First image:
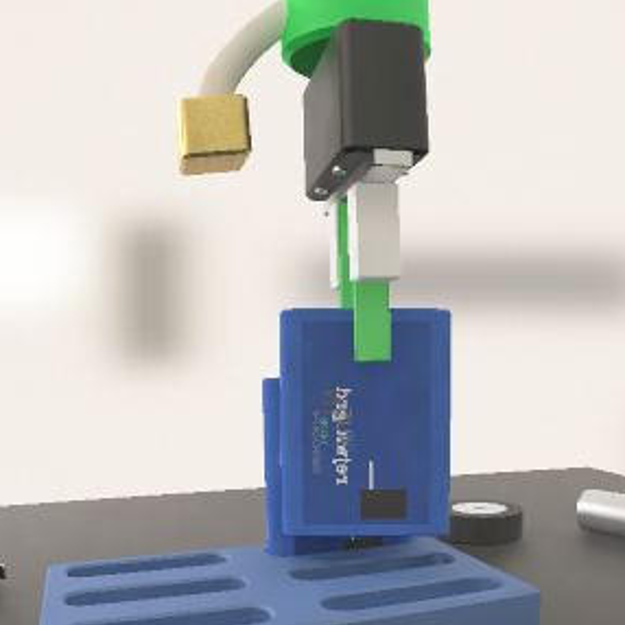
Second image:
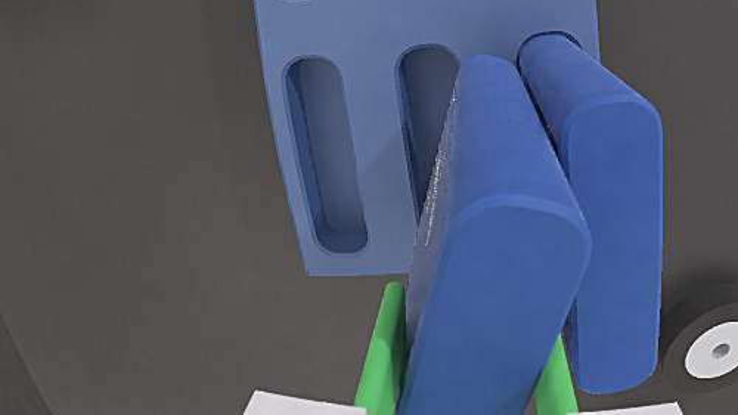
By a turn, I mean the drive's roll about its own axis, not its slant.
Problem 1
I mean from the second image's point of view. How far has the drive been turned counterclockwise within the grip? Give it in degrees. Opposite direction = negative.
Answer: -12
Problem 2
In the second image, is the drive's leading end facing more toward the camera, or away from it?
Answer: Away
